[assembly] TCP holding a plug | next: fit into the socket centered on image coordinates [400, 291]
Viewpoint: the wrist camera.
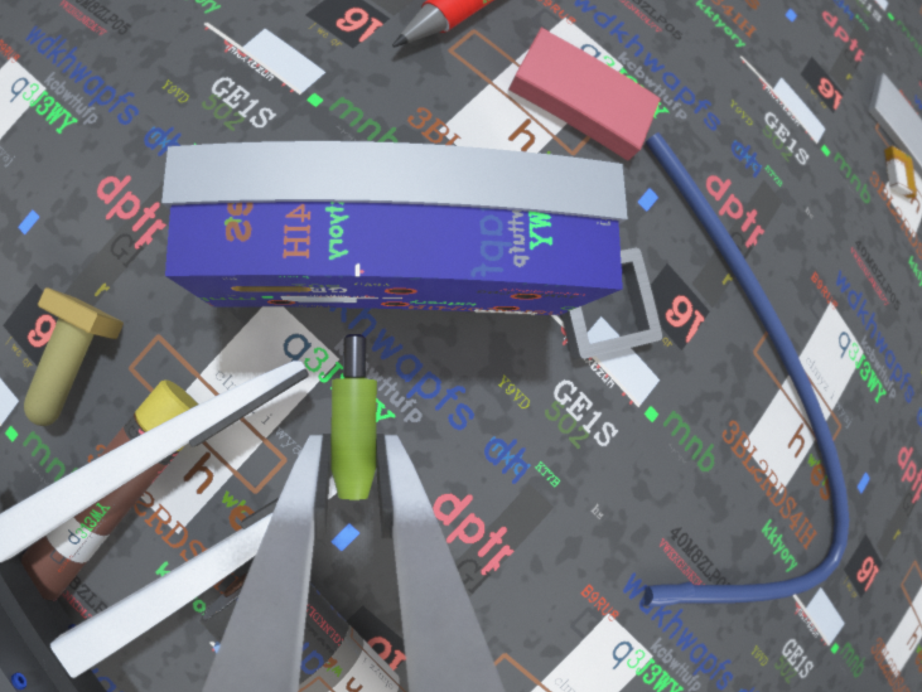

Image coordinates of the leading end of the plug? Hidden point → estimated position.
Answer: [354, 335]

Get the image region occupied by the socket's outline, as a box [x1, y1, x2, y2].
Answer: [388, 288, 412, 293]

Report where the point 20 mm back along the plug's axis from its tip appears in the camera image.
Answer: [353, 417]

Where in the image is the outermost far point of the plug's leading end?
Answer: [355, 336]

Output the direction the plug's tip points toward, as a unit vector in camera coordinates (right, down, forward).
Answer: [0.01, -1.00, 0.06]

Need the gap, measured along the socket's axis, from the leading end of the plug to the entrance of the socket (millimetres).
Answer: 11.0

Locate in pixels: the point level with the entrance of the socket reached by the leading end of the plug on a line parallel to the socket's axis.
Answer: [355, 290]

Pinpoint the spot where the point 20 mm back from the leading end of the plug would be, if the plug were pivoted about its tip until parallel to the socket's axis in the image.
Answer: [353, 417]

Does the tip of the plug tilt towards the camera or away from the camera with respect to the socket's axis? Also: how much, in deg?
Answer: 3° away

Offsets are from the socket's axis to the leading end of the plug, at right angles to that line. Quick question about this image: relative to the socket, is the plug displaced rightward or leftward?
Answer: It's displaced leftward.

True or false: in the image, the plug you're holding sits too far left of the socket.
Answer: True

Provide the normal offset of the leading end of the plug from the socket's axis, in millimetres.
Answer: 11.0
